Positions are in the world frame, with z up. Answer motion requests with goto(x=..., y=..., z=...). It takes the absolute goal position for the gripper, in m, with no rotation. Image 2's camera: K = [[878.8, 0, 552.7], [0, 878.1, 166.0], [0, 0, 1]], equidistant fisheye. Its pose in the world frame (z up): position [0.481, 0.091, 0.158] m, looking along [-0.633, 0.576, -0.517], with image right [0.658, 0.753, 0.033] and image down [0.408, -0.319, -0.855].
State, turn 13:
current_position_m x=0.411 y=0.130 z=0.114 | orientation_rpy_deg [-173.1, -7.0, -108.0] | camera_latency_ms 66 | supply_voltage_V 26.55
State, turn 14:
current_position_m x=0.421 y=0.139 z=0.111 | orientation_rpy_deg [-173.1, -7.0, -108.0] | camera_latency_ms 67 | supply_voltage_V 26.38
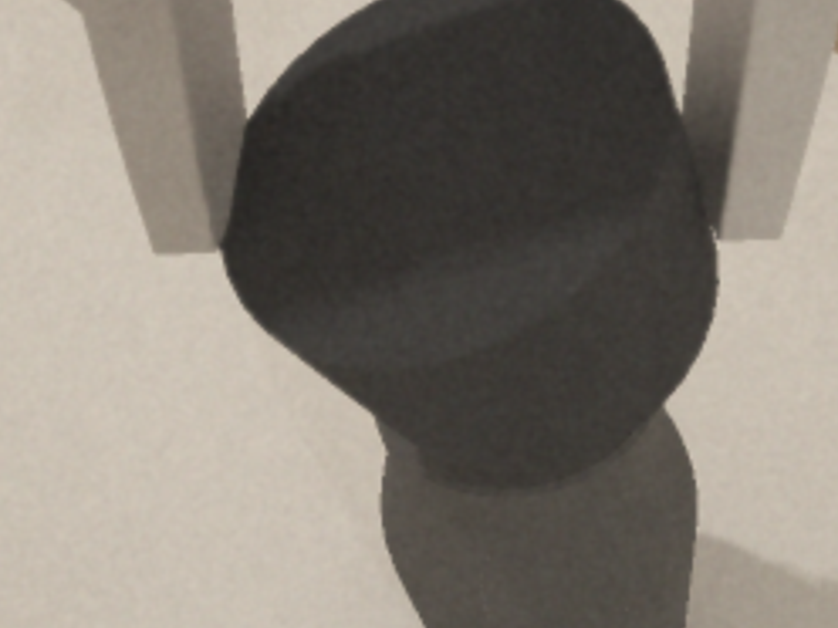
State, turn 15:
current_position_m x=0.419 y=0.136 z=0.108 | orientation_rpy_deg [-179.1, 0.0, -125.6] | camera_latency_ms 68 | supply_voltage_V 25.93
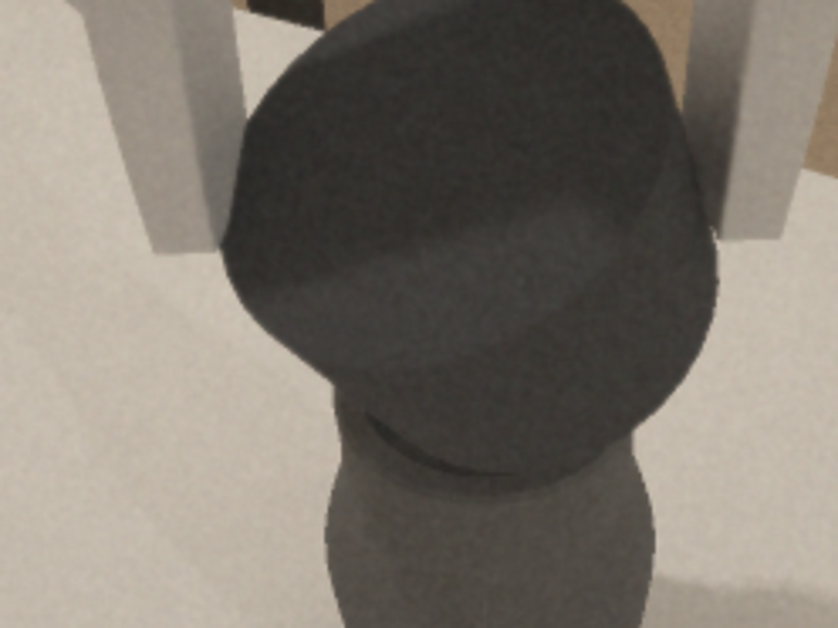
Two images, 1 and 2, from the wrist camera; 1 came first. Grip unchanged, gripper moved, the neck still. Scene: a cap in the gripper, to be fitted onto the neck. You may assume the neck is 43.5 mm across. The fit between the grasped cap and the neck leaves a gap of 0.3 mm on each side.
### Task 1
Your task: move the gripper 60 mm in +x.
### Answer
goto(x=0.479, y=0.136, z=0.108)

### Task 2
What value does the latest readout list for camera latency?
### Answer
68 ms

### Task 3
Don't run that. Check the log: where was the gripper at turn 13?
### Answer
x=0.411 y=0.130 z=0.114

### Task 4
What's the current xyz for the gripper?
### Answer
x=0.419 y=0.136 z=0.108
